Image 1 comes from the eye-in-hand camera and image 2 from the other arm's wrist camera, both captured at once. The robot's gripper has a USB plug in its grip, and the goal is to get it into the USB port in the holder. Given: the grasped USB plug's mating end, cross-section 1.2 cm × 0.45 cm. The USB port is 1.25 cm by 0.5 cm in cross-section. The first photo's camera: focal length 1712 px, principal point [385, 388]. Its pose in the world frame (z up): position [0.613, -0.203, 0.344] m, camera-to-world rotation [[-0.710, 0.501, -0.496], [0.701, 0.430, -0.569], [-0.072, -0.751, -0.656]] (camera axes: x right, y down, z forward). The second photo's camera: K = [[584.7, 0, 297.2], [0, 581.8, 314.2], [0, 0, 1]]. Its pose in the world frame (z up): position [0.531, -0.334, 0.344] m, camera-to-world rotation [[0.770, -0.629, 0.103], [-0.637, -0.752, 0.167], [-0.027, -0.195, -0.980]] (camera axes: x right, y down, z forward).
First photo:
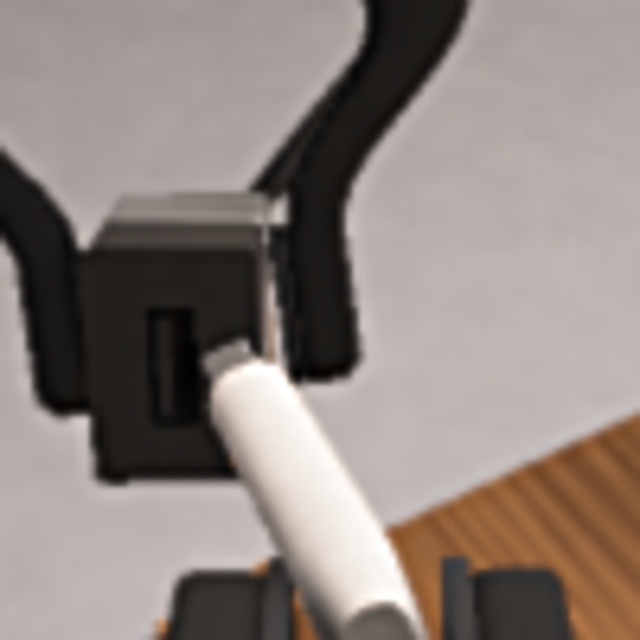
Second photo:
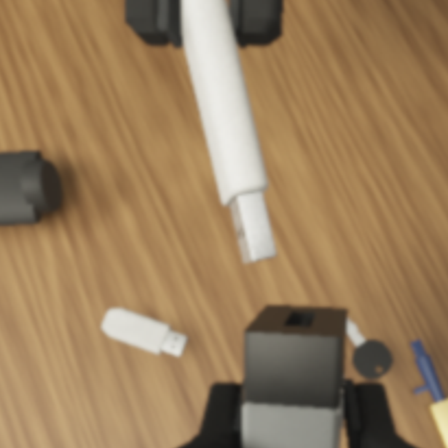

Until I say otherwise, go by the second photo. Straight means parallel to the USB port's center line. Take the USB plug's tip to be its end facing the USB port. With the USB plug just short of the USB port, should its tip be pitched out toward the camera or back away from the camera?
Back away from the camera
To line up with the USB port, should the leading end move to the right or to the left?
Right
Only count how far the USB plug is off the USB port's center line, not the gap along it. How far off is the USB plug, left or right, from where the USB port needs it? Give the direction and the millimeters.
8 mm left
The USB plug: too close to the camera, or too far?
Too far
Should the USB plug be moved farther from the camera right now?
No
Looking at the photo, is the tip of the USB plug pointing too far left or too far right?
It's pointing too far right.
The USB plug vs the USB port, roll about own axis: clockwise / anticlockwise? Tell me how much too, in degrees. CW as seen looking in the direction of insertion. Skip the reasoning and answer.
21 degrees anticlockwise
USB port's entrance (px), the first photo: [172, 367]
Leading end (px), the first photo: [246, 401]
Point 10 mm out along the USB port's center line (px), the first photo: [161, 398]
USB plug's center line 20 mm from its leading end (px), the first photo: [294, 490]
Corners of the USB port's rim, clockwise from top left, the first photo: [144, 307], [195, 307], [200, 427], [150, 427]
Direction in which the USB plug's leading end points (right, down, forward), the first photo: [-0.27, -0.36, 0.89]
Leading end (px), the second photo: [259, 260]
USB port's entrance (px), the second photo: [300, 318]
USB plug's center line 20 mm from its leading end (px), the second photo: [235, 154]
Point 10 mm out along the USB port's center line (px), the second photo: [302, 266]
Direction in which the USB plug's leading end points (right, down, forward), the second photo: [0.22, 0.97, 0.10]
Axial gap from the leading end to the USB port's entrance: 1.1 cm
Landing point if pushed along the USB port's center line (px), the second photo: [259, 316]
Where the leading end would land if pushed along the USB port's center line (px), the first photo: [253, 368]
